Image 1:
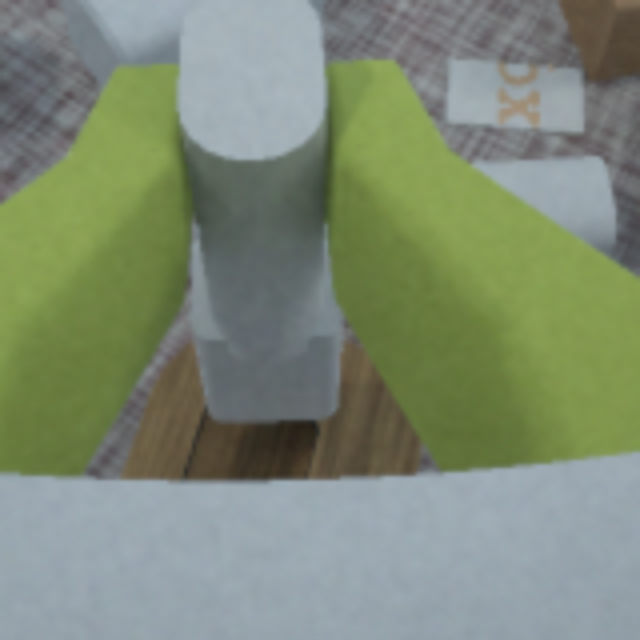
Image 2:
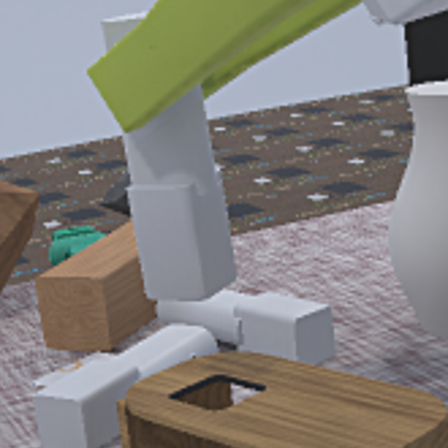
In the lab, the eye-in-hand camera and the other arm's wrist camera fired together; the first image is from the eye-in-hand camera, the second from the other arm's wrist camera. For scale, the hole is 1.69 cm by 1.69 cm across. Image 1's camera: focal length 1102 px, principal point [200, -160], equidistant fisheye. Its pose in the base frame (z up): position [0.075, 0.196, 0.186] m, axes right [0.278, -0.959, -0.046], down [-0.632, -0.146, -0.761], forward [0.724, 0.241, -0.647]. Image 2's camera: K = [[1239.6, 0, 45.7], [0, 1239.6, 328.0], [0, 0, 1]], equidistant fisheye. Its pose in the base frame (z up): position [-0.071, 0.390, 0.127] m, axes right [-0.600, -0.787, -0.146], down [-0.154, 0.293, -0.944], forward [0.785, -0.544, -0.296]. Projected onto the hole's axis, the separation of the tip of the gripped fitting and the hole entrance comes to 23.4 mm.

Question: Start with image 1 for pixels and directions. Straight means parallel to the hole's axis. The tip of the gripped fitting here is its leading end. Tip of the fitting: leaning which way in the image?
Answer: Right

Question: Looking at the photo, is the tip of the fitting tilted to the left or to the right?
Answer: To the right.

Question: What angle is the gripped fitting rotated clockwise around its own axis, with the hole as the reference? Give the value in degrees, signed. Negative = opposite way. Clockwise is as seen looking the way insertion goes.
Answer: -15.0

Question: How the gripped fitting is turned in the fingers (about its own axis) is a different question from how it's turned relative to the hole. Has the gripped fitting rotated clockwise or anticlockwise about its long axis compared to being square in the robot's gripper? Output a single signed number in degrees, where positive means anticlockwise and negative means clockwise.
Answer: 0.0

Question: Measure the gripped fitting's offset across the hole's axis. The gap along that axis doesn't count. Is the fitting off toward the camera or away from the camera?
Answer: away from the camera

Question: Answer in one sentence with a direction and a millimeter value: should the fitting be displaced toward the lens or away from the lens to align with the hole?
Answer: It should be displaced 5.5 mm toward the lens.

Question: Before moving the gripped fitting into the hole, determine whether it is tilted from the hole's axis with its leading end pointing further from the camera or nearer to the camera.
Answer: nearer
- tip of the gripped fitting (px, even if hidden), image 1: [272, 366]
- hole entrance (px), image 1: [250, 457]
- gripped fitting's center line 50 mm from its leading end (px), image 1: [257, 150]
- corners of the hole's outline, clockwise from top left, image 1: [211, 394], [320, 419], [292, 522], [178, 494]
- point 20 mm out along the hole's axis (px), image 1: [249, 413]
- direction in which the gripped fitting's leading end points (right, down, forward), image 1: [0.08, 0.78, 0.62]
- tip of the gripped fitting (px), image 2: [192, 288]
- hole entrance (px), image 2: [217, 392]
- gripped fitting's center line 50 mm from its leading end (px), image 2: [154, 72]
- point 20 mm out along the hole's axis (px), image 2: [208, 308]
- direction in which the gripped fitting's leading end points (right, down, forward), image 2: [0.19, 0.93, 0.30]
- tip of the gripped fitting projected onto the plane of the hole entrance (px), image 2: [203, 385]
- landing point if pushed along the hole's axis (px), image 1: [270, 423]

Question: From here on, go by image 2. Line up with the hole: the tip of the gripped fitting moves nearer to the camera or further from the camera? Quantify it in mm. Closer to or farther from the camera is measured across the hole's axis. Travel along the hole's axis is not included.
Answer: nearer, 5.5 mm

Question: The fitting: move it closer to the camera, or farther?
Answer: Closer
